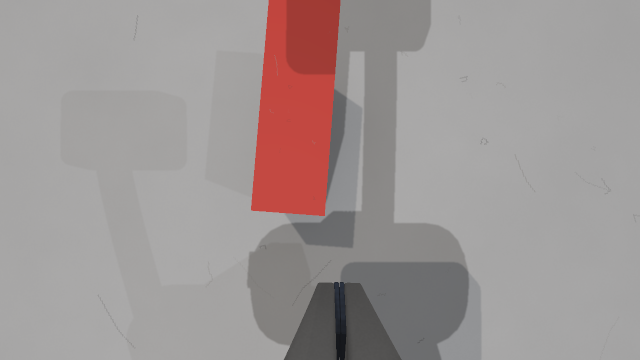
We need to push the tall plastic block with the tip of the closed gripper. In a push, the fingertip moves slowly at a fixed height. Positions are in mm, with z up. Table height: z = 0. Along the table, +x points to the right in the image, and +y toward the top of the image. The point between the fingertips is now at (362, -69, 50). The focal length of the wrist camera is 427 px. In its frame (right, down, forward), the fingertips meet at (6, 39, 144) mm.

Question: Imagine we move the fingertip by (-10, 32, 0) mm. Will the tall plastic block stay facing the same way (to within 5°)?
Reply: Yes.

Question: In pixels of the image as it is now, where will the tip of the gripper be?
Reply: (308, 200)
